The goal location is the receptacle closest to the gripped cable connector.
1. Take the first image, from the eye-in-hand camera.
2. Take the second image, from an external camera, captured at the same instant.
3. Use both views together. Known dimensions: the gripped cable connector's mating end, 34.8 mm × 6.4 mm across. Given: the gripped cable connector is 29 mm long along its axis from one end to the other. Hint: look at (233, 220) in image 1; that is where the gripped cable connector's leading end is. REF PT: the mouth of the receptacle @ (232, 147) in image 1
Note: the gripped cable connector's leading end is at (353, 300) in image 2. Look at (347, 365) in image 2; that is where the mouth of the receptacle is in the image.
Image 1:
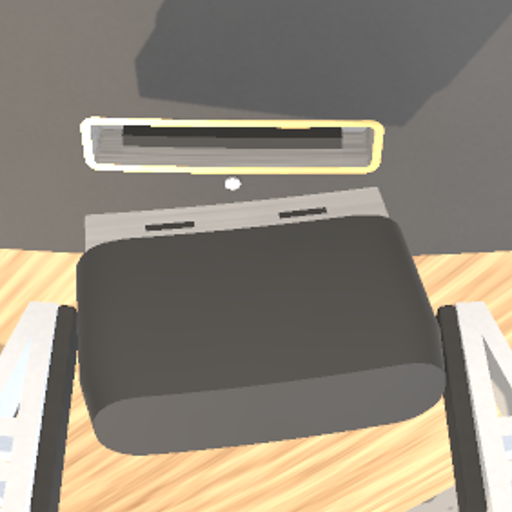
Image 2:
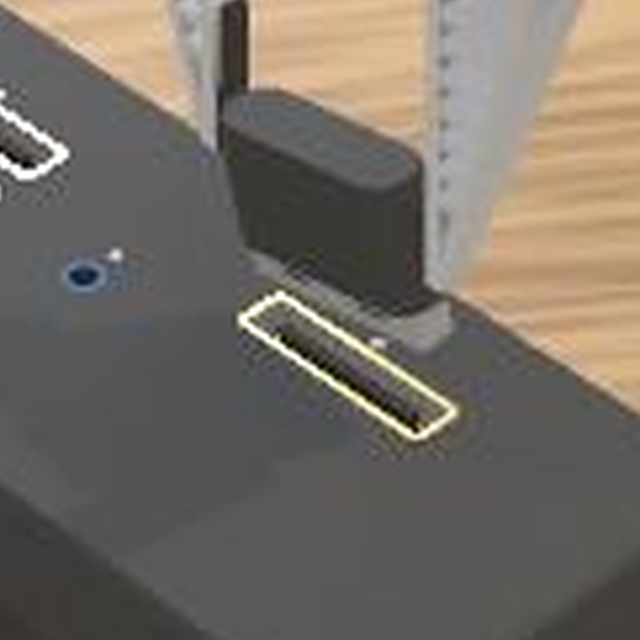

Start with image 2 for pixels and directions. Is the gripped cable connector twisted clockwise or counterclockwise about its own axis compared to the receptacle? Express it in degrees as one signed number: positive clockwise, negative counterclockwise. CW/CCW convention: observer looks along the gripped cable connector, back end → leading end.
0

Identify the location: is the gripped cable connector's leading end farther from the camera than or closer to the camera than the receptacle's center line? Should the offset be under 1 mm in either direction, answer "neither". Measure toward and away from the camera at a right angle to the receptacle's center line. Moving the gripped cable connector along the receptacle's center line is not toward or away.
farther

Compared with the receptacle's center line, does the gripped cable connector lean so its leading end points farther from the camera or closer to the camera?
closer

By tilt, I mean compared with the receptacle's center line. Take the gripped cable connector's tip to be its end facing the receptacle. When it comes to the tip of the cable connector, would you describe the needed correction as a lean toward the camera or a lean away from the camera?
Away

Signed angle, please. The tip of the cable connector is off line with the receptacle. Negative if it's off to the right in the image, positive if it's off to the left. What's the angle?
-9°

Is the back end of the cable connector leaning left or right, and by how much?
Left, 9°
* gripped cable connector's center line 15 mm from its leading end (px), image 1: (252, 314)
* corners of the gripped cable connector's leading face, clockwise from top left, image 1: (84, 213), (378, 184), (374, 222), (90, 251)
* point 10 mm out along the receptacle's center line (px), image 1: (230, 205)
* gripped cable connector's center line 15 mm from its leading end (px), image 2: (335, 216)
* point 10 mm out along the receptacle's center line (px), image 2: (346, 312)
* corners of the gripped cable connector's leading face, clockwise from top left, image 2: (254, 271), (285, 249), (454, 331), (423, 354)
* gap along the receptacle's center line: 10.9 mm
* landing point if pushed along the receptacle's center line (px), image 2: (353, 358)
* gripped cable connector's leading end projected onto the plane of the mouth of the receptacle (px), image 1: (235, 157)

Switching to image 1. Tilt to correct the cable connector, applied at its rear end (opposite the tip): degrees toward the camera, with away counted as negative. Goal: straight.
-4°

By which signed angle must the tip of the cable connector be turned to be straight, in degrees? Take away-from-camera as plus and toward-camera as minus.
-4°

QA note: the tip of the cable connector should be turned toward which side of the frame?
Right

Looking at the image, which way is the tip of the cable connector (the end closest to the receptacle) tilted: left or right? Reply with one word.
left
